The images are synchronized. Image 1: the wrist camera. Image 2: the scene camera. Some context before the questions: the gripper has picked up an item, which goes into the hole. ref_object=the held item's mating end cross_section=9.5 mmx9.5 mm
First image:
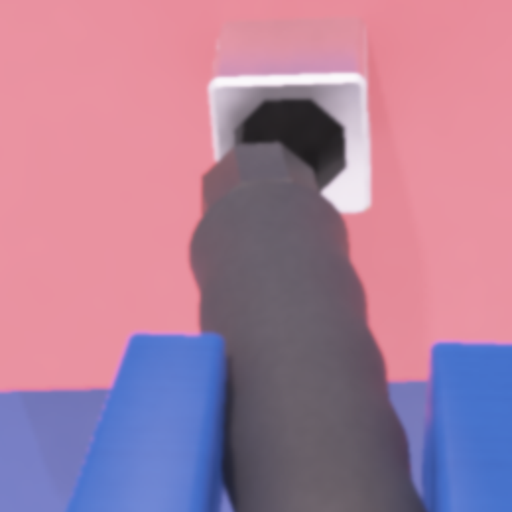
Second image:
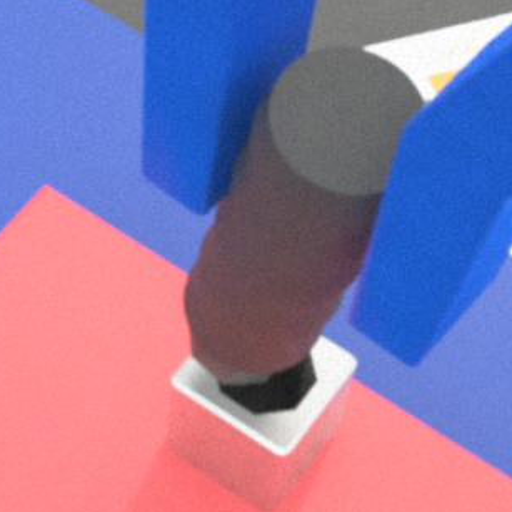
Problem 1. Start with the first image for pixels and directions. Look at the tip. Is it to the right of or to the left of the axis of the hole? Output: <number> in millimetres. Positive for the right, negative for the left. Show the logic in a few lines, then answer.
Tip at (256, 189), hole at (290, 149)
Gap along the axis ≈ 4.7 mm
Pushed straight in, it lands at (259, 163)
Its miss has a component of 30.0 px to the left
Scale that way ≈ 11.51 px/mm
Offset = 30.0 / 11.51 = 2.6 mm
Final answer: -2.6
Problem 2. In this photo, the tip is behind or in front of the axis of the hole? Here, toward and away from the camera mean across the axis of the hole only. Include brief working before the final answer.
The first image: tip at (256, 189), hole at (290, 149)
The second image: tip at (237, 337), hole at (265, 368)
Let g be the gap along the axis, d the offset away from the first image's camera, and s the offset to the right in the first image
s ≈ -2.6 mm
In the first image it looks 3.6 mm out along the axis: 0.46 g + 0.89 d + 0.02 s = 3.6
In the second image it looks 2.3 mm out along the axis: 0.51 g - 0.73 d - 0.46 s = 2.3
Solving: g = 4.6 mm, d = 1.7 mm
Final answer: behind
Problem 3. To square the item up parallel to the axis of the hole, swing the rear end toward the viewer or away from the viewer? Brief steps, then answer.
If it were straight, the item would be seen about 29° from end-on
It's seen about 34° from end-on
Its rear end leans 34 - 29 = 5° away from the viewer, so its tip points toward the viewer
Final answer: toward
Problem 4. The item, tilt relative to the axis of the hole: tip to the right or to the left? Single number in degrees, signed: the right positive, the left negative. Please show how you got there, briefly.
Tip at (256, 189)
30 mm back along its center line: (306, 421)
If it were straight, that would be at (231, 392)
The difference has a component of 78.2 px to the right
At about 14.14 px/mm, that's 78.2 / 14.14 = 5.5 mm
Its rear end leans asin(5.5 / 30) = 11° that way, so its tip points to the left
Final answer: -11
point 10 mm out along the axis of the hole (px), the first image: (285, 205)
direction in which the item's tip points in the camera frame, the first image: [-0.15, -0.61, 0.78]
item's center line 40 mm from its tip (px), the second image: (329, 159)
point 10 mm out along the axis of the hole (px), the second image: (276, 314)
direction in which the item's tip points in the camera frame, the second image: [-0.12, 0.41, 0.90]
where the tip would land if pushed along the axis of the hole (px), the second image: (233, 362)
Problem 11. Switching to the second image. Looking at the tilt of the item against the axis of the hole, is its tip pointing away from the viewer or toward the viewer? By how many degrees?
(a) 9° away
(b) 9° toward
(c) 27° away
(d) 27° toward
a
